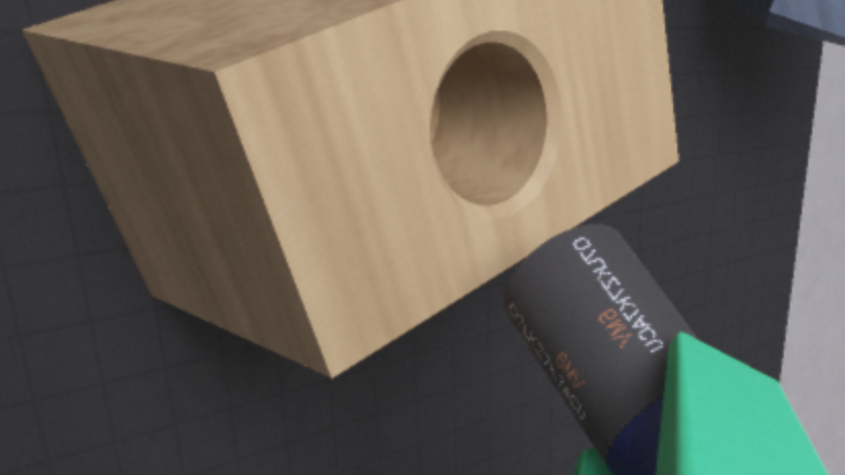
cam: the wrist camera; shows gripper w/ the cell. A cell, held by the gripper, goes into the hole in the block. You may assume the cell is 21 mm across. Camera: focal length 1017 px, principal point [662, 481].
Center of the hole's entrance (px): [500, 128]
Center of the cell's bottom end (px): [563, 275]
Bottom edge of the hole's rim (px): [483, 206]
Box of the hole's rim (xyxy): [439, 43, 554, 207]
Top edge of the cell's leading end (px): [604, 223]
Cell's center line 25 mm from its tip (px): [651, 400]
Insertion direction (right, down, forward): [-0.78, -0.33, 0.53]
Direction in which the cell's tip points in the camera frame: [-0.53, -0.78, 0.34]
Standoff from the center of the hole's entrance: 14 mm
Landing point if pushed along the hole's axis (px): [499, 255]
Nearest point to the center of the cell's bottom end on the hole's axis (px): [567, 142]
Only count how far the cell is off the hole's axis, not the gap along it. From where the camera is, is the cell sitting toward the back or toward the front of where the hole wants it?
back
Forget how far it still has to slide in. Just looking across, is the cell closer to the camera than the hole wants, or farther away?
farther away
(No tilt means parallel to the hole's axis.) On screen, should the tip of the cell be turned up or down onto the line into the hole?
down
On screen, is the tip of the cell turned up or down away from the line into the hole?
up
